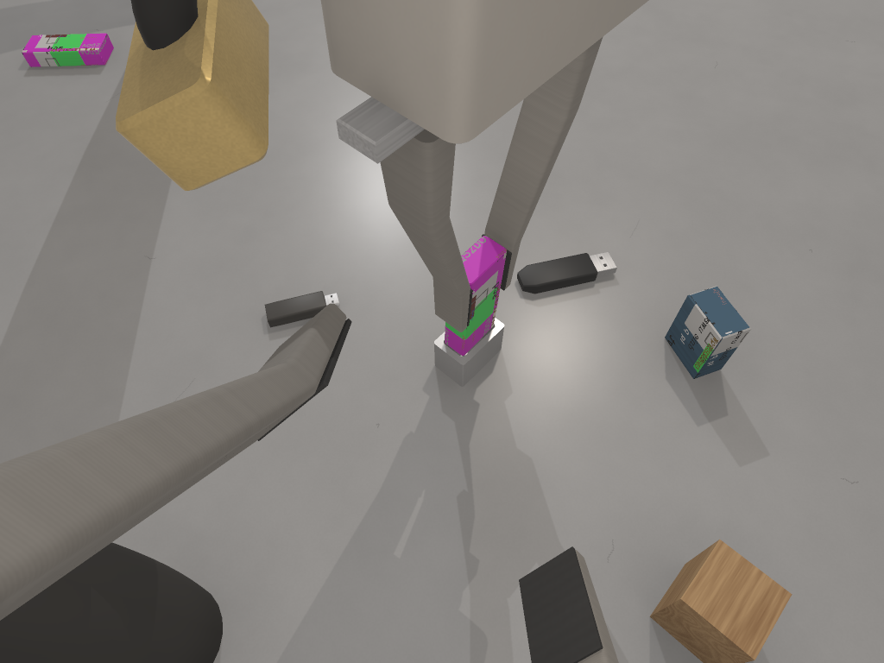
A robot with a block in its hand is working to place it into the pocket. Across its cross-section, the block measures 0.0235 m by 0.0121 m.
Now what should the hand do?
It's lined up and straight, so slide it straight in.
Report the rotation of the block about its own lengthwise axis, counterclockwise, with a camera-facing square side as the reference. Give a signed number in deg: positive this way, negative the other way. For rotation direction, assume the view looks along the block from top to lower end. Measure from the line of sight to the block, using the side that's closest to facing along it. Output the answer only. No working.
-34
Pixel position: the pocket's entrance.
[469, 333]
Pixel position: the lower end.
[469, 333]
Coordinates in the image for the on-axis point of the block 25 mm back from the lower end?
[472, 302]
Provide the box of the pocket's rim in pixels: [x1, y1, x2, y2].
[441, 310, 496, 358]
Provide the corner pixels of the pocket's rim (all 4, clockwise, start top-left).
[441, 342], [476, 310], [496, 325], [462, 358]
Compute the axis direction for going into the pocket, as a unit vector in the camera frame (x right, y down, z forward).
[0.01, 0.56, 0.83]
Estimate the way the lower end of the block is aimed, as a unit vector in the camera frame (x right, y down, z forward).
[-0.02, 0.53, 0.85]
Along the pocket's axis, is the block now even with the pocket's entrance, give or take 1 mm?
Yes
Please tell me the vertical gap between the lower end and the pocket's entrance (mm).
0.5 mm
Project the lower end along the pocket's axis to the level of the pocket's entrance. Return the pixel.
[469, 334]
